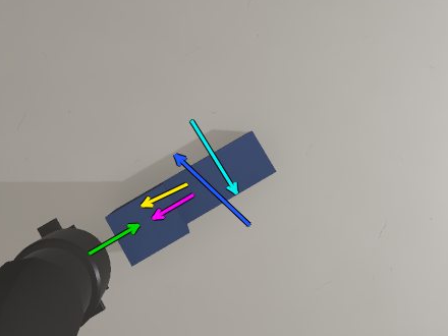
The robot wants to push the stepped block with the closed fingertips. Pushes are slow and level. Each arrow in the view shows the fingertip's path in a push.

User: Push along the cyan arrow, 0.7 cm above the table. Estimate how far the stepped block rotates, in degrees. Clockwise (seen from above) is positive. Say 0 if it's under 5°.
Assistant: 35

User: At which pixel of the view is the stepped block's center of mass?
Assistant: (172, 205)

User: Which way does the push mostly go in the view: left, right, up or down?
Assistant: down

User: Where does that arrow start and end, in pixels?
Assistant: From (192, 121) to (235, 192)
